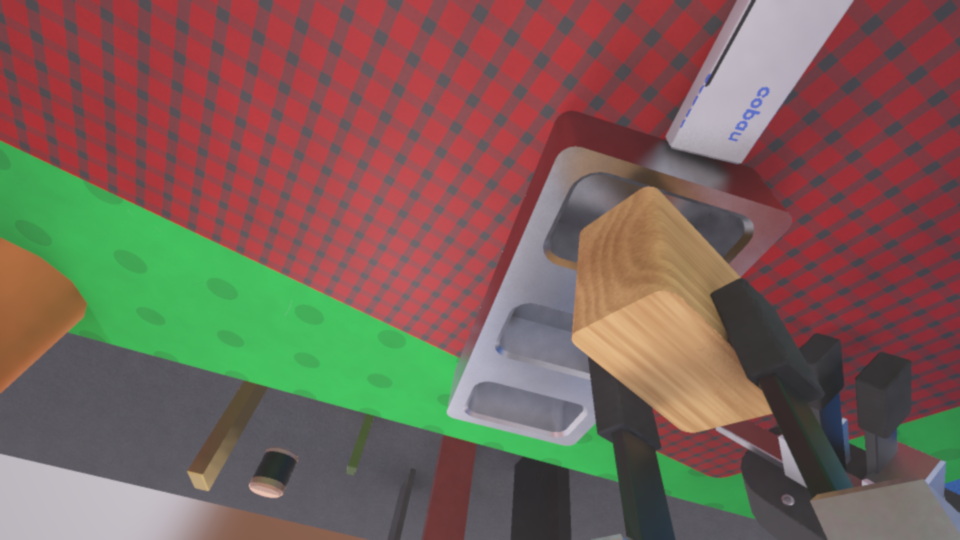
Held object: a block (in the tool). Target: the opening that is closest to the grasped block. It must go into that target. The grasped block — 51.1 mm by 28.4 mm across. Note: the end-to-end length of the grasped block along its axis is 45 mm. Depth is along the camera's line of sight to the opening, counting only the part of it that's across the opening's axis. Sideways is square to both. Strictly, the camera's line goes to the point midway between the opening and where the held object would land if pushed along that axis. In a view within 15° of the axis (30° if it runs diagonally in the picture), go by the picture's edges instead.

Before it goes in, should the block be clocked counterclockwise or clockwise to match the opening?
counterclockwise
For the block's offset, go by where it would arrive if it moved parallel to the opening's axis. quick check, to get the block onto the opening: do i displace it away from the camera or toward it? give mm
toward the camera, 3.4 mm
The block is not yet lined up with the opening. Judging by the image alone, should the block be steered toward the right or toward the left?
Toward the left
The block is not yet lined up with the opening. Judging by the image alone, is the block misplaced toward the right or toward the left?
Toward the right
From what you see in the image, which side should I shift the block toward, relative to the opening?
The left
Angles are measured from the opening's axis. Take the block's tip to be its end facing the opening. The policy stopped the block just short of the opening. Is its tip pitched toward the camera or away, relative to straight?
Its tip is pitched away from the camera.
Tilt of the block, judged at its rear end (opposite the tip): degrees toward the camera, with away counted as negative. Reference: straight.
3°
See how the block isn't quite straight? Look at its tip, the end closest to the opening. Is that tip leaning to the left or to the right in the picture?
Right
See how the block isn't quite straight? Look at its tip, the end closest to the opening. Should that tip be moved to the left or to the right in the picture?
Left
